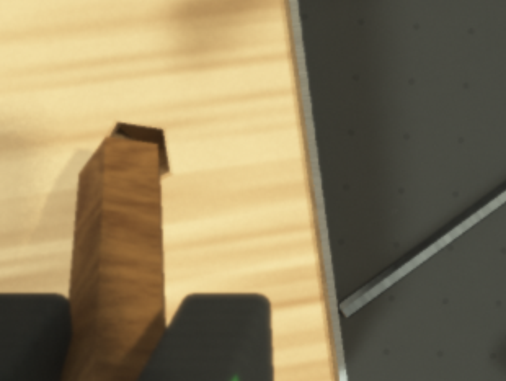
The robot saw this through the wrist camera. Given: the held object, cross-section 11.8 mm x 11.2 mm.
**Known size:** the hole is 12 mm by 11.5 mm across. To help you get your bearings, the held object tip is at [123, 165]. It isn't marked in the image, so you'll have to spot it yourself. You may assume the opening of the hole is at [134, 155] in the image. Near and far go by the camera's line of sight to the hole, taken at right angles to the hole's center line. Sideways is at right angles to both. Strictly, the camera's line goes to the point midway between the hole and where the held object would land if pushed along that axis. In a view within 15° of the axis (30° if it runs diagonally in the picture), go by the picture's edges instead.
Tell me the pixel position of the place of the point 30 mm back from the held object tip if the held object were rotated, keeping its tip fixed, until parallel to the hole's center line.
[76, 243]
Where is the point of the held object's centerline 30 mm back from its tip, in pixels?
[121, 309]
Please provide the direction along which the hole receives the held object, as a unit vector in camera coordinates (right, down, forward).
[-0.15, -0.16, 0.98]
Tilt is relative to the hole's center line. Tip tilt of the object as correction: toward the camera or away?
As correction, the tip should be tilted 11° away from the camera.
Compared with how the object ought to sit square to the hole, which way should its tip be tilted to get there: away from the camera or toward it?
Away from the camera
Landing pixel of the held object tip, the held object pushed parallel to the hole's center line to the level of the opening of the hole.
[144, 131]
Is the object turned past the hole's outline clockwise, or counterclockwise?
clockwise
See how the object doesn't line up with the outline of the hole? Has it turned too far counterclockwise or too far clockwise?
clockwise
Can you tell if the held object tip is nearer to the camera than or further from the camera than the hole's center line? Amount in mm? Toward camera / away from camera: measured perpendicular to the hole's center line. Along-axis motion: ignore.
Nearer, 4.4 mm
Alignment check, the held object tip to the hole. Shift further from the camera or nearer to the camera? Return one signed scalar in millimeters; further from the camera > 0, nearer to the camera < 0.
4.4
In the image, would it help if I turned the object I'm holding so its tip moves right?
Yes
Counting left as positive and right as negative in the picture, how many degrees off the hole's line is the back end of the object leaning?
-17°
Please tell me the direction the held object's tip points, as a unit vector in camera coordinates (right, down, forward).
[-0.28, -0.46, 0.84]
